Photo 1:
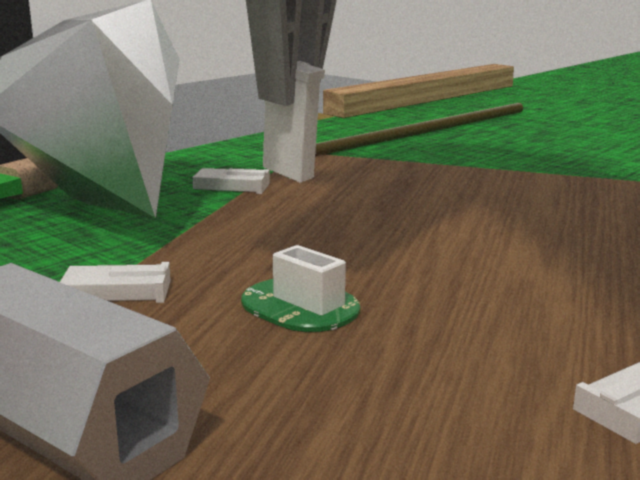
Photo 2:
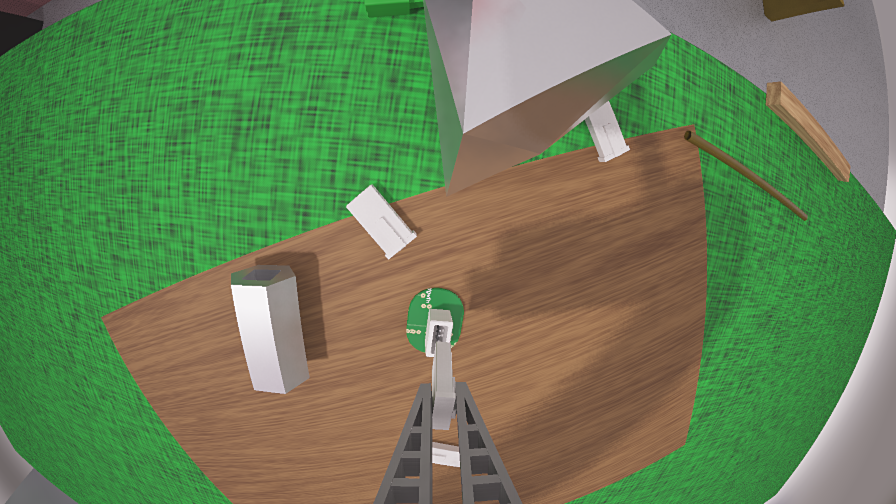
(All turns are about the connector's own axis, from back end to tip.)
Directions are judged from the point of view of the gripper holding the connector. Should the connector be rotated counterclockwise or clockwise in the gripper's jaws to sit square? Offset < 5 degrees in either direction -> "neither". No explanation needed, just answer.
Counterclockwise
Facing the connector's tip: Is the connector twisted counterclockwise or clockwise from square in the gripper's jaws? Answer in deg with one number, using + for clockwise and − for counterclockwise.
-9.2
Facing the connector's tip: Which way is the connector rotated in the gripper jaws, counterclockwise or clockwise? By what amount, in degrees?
9.2 degrees counterclockwise
